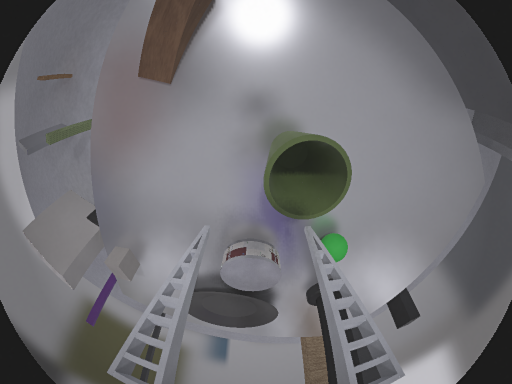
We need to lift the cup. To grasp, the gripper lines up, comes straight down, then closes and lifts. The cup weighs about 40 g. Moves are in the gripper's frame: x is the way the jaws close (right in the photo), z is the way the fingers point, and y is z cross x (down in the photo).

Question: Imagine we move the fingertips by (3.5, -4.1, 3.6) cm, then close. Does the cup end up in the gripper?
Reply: Yes

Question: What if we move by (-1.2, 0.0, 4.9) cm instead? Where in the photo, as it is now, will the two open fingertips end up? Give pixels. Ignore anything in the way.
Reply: (209, 196) and (281, 196)

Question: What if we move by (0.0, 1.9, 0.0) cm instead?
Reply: (214, 244) and (300, 245)

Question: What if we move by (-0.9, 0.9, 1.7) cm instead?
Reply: (206, 223) and (289, 224)

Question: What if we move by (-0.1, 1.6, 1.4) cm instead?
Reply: (215, 231) and (297, 231)
